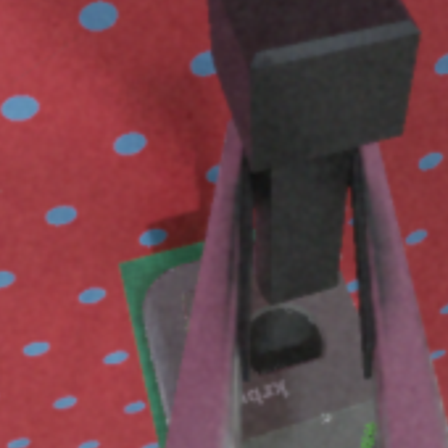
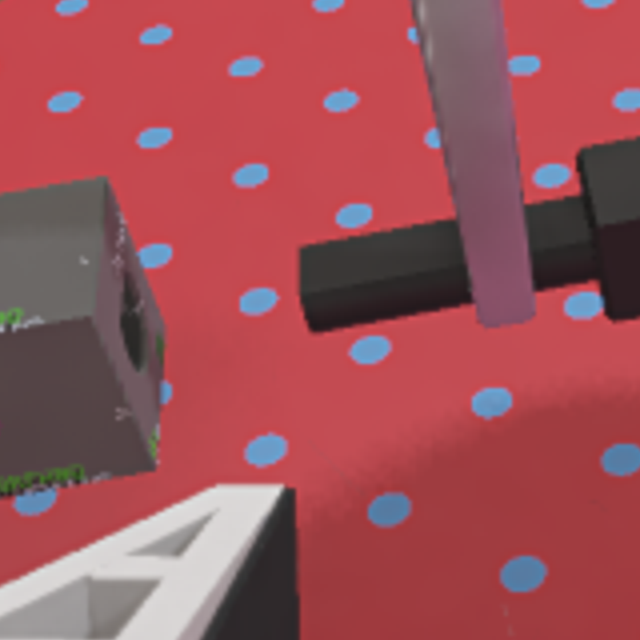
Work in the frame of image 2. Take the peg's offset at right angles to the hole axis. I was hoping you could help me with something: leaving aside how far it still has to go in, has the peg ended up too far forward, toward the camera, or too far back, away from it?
forward
